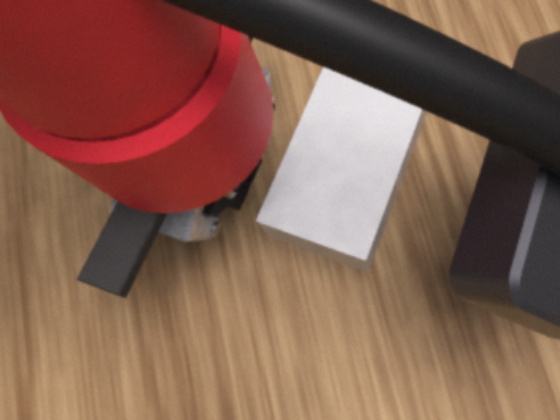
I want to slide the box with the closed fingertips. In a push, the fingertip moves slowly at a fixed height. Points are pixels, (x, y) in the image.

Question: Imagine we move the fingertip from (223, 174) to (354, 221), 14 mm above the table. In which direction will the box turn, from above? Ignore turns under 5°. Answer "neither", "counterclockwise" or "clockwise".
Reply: counterclockwise
